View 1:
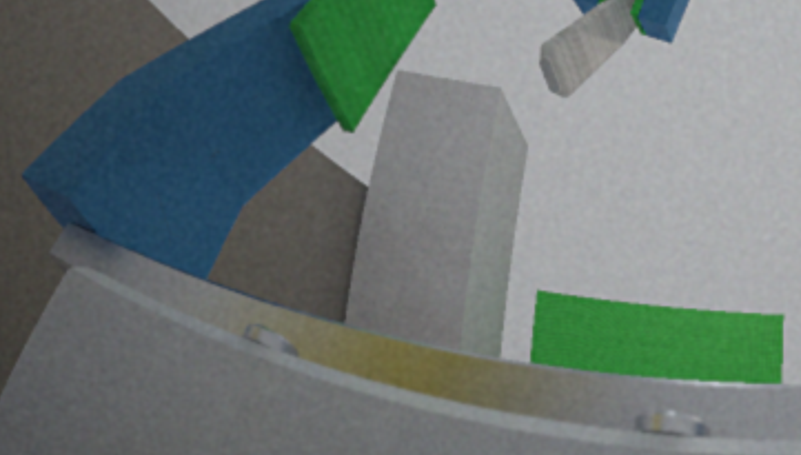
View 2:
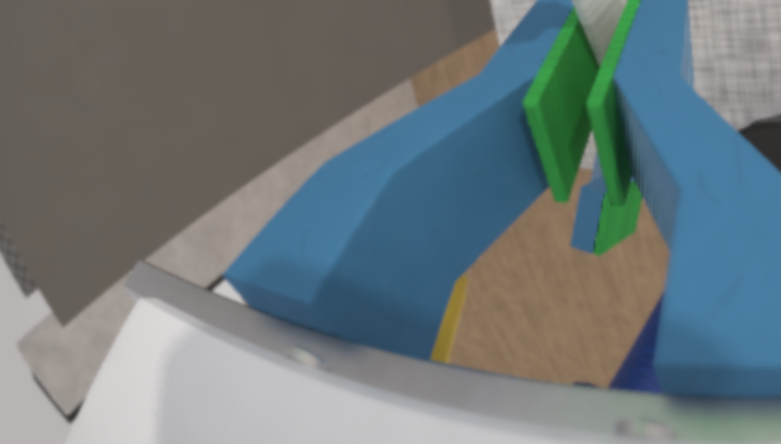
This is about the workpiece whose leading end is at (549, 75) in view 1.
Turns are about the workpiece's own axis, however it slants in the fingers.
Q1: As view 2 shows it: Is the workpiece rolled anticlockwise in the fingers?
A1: no

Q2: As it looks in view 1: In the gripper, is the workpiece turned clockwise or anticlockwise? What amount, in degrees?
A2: anticlockwise, 32°

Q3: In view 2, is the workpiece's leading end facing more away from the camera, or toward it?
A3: away

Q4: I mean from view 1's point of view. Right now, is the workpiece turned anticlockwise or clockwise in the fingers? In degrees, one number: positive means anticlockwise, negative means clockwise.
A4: 32
